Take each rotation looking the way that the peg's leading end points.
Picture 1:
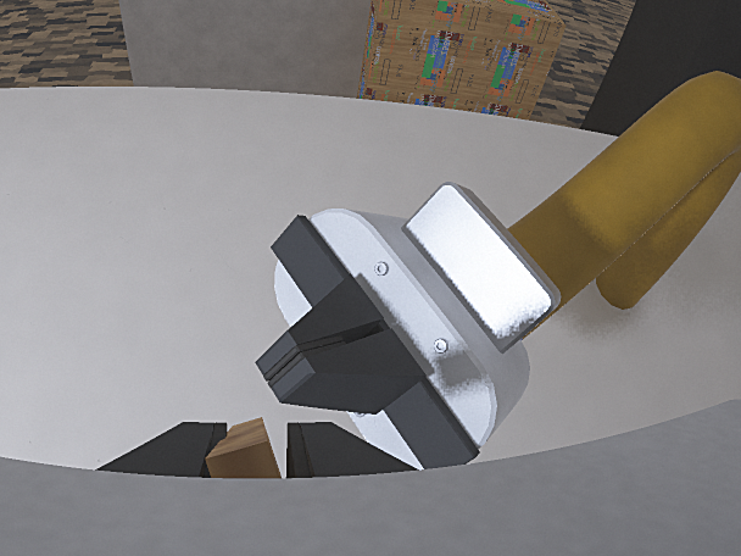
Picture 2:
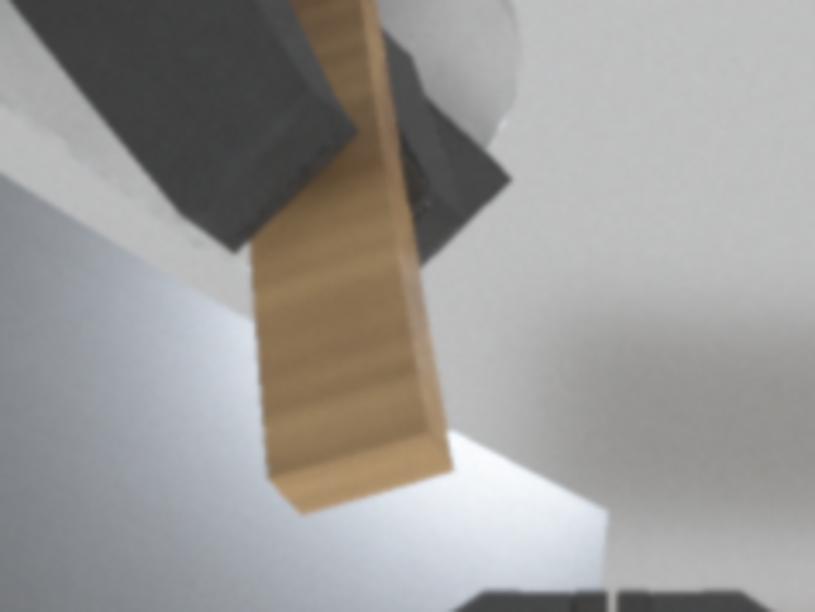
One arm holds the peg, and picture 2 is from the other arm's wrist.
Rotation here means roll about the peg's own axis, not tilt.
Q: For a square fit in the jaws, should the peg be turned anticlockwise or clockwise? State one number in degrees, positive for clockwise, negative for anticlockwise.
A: 17

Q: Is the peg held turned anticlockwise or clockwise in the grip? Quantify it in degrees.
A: 17° anticlockwise
